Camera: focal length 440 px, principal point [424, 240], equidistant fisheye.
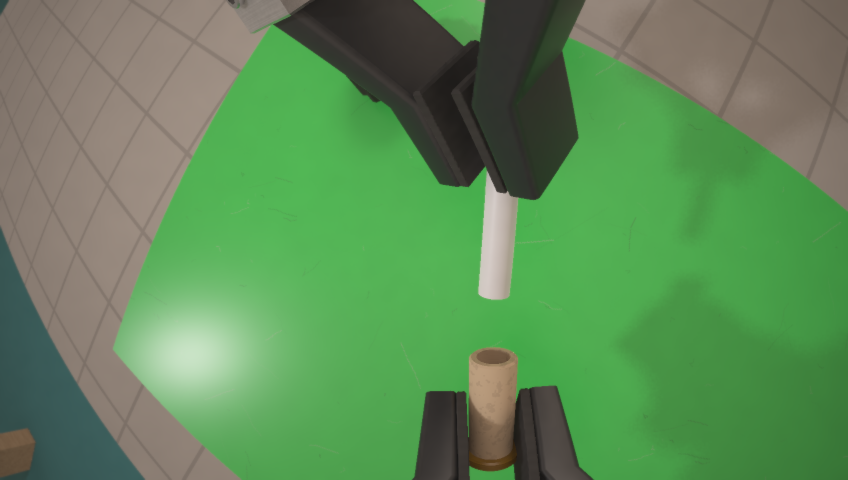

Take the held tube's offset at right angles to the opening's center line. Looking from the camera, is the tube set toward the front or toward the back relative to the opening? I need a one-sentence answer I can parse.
It is set toward the back.
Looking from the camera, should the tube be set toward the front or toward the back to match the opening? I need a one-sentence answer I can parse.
It should be set toward the front.
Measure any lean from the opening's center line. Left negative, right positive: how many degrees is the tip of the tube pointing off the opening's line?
-4.6°
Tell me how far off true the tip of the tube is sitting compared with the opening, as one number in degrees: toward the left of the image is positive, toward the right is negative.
4.6°
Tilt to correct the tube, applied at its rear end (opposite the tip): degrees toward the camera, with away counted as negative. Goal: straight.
-3.5°
